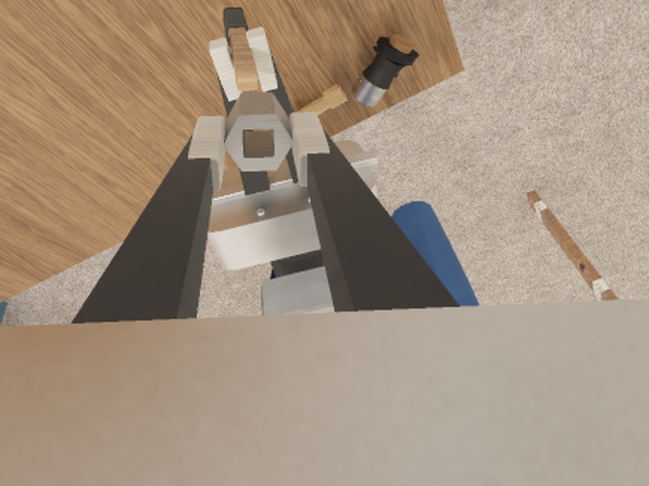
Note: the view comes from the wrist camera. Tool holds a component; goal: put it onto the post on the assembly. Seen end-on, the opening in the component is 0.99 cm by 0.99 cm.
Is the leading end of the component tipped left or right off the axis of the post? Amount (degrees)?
4° right

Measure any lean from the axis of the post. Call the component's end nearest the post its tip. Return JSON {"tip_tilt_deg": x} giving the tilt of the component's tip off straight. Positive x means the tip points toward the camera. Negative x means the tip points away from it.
{"tip_tilt_deg": -7}

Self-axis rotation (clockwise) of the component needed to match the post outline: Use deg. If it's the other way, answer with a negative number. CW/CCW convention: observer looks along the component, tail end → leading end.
0

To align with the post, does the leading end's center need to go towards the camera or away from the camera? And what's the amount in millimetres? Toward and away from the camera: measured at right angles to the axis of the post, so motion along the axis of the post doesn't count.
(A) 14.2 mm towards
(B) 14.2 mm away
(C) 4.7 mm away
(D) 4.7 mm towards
C

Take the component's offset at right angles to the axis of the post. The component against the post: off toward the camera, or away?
toward the camera

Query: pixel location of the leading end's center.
(257, 118)

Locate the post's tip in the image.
(247, 81)

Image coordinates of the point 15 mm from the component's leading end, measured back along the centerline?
(258, 134)

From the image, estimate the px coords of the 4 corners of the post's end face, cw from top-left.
(238, 73), (256, 72), (256, 89), (239, 90)

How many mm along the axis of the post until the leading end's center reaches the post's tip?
45.7 mm

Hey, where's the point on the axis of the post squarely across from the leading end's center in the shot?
(258, 129)

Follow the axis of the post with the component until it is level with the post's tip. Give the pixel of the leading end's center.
(246, 71)
